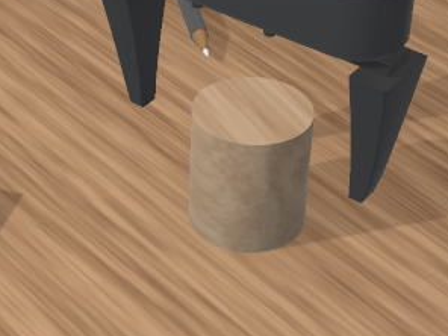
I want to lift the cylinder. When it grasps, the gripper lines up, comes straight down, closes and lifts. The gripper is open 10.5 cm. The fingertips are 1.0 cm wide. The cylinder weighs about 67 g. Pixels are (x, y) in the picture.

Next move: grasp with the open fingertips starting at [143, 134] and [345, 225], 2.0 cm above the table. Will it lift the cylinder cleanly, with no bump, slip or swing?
Yes
